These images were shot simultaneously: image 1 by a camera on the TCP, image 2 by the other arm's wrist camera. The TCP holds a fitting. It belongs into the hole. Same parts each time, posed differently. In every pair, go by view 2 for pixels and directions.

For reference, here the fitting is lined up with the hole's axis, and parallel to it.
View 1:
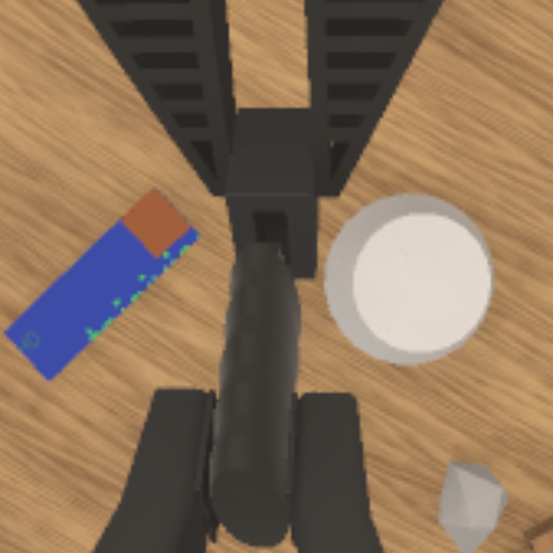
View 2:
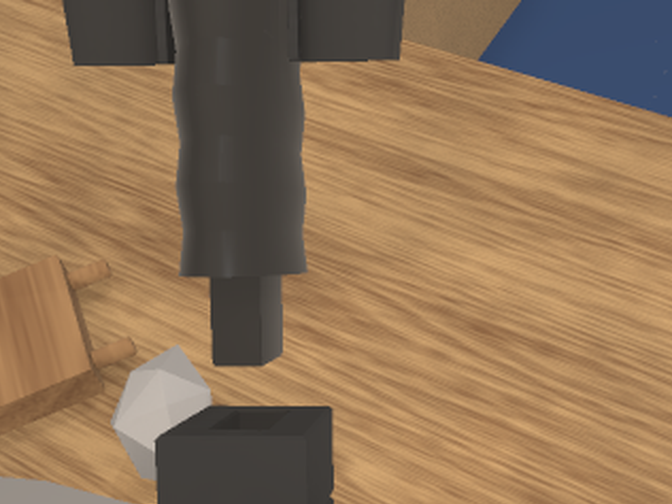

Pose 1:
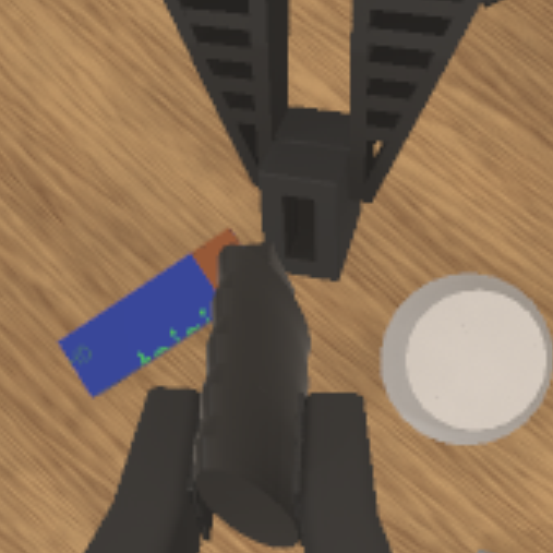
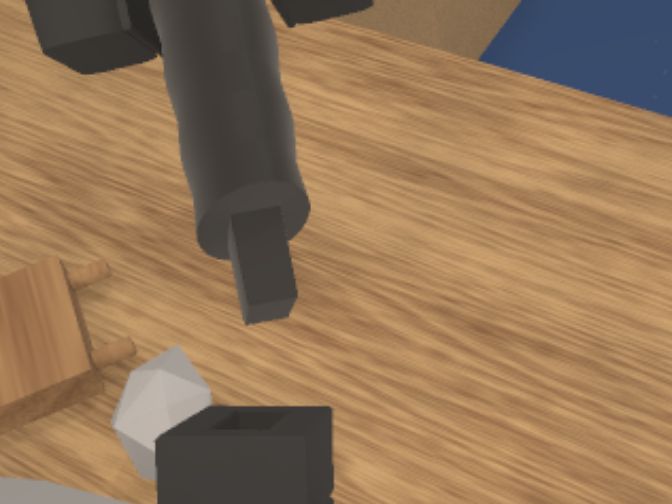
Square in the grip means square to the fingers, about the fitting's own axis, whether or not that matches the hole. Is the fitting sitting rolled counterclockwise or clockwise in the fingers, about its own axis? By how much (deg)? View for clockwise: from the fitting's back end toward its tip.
Counterclockwise, 13 degrees
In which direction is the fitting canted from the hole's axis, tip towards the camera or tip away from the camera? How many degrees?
Towards, 10 degrees
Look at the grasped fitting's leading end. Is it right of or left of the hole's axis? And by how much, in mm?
Right, 2.3 mm
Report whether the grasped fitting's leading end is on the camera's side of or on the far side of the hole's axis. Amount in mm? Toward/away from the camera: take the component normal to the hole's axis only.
Camera's side, 1.0 mm

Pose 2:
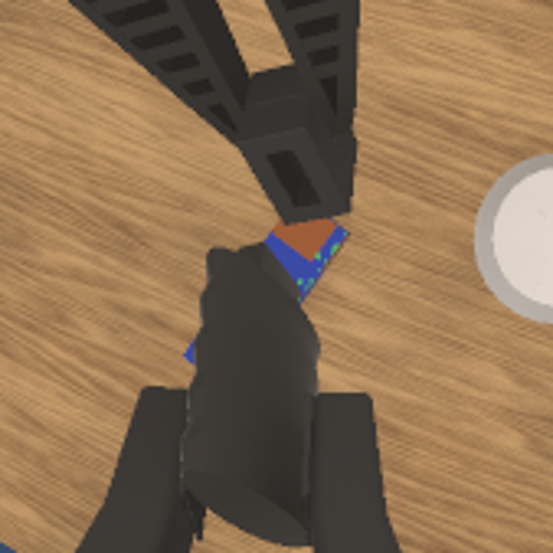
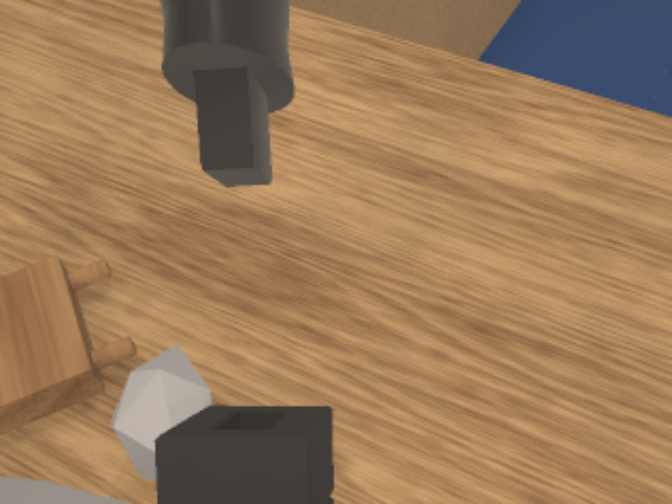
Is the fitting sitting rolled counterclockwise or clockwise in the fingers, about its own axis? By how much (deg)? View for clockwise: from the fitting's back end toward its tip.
Counterclockwise, 22 degrees
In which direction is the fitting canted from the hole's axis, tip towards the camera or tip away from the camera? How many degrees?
Towards, 3 degrees
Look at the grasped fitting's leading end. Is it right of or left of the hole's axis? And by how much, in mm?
Left, 0.6 mm
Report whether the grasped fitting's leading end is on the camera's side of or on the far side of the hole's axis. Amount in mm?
Camera's side, 3.3 mm

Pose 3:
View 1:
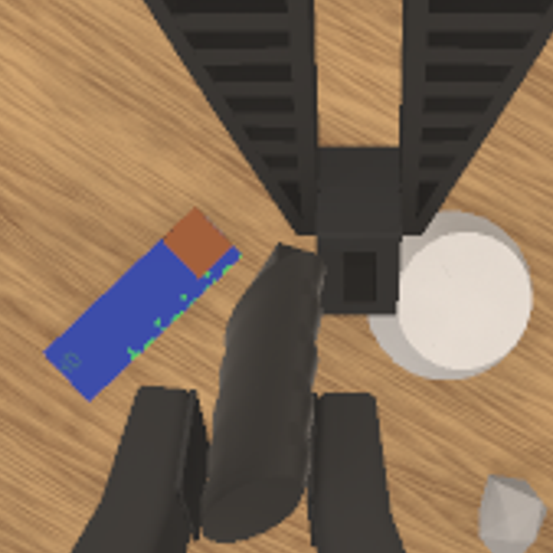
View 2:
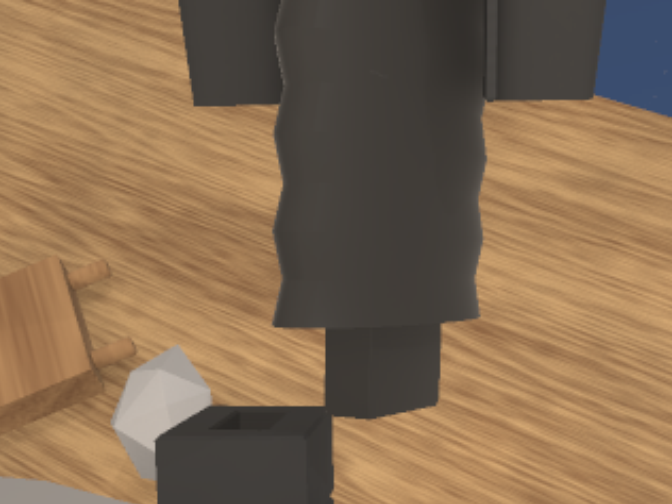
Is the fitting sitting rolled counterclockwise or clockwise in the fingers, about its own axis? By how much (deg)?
Clockwise, 25 degrees
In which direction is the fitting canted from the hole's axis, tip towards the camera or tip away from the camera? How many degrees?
0 degrees
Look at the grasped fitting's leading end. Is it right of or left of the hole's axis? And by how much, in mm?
Right, 14.2 mm
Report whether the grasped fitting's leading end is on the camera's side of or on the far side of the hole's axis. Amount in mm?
Camera's side, 7.3 mm

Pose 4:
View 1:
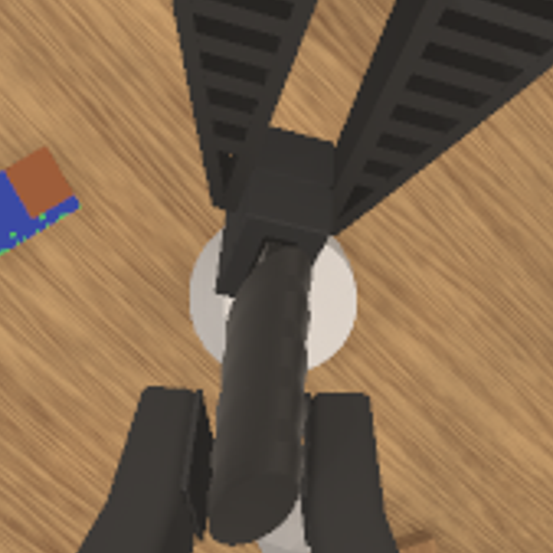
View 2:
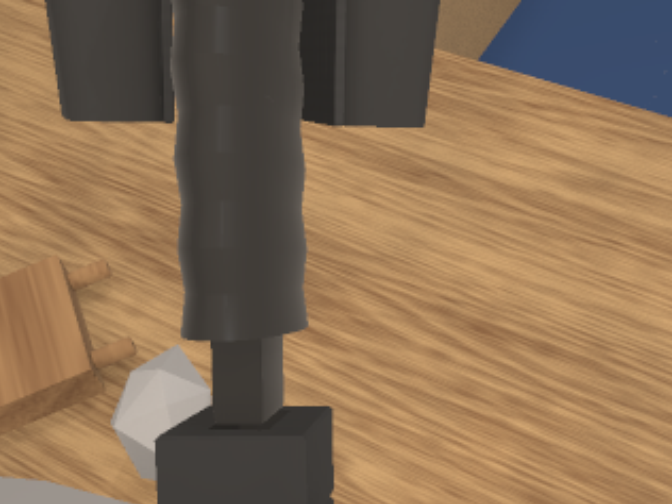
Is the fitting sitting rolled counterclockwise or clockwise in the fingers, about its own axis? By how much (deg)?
Clockwise, 20 degrees
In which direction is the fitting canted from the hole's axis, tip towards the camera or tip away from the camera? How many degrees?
0 degrees
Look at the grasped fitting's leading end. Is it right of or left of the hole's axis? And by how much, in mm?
Left, 0.1 mm
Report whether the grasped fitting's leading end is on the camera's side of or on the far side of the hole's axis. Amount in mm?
Camera's side, 0.3 mm

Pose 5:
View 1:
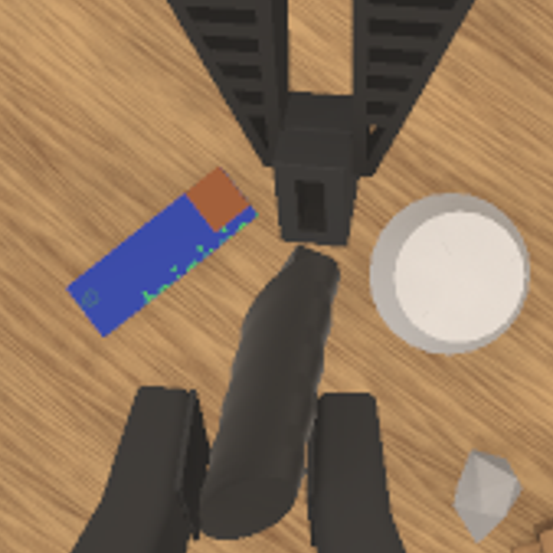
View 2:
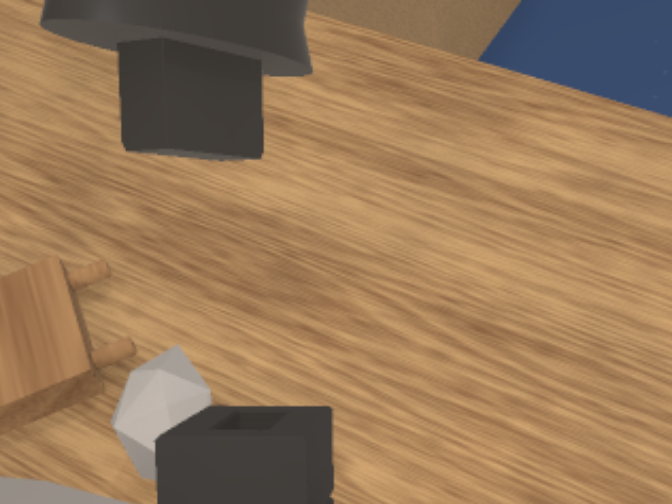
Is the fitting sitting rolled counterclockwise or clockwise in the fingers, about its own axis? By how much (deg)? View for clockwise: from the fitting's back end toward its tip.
Clockwise, 25 degrees
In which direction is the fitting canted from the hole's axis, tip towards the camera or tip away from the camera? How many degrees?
0 degrees
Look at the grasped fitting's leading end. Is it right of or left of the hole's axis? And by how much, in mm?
Left, 4.8 mm
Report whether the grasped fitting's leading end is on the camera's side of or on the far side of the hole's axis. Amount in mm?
Camera's side, 13.0 mm
